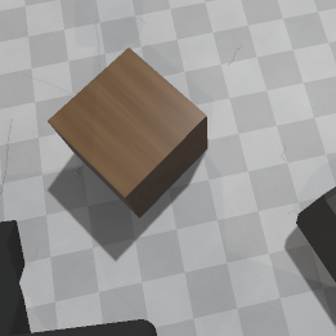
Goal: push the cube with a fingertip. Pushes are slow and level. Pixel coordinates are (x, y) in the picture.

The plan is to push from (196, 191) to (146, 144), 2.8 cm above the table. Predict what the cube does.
It slides along with almost no turn.
